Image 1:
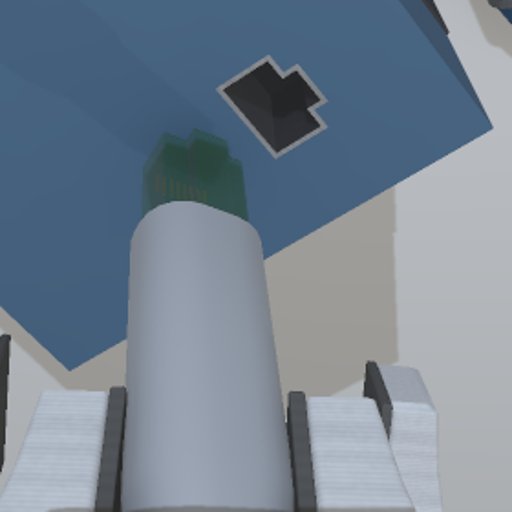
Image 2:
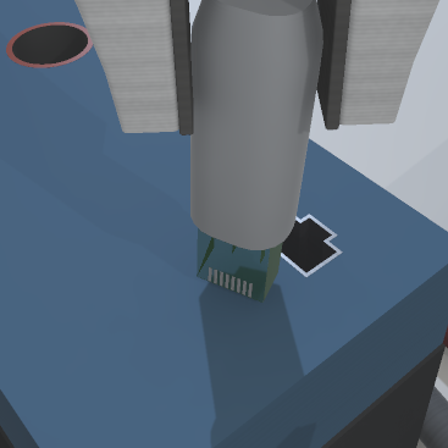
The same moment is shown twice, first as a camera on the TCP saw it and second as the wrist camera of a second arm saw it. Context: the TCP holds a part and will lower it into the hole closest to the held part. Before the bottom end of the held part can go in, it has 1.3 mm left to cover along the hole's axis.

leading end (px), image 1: x=192, y=163
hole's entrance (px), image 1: x=272, y=107
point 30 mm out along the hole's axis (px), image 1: x=288, y=261
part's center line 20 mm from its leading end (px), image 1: x=197, y=274
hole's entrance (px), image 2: x=296, y=242
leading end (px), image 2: x=237, y=275
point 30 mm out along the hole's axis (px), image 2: x=305, y=100
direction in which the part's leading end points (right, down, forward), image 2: [-0.04, 0.72, 0.70]
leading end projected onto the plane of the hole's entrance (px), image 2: x=237, y=280
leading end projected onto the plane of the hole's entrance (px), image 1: x=192, y=157
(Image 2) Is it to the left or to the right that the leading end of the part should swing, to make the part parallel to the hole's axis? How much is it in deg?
4 degrees right
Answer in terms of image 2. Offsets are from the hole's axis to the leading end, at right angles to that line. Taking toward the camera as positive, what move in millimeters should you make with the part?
-9.0 mm
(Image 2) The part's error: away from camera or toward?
Toward the camera.
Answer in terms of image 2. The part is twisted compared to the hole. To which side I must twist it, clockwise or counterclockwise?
Clockwise
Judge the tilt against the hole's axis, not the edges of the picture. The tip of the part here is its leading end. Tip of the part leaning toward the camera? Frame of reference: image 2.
No
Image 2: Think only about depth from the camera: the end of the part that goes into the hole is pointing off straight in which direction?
Away from the camera
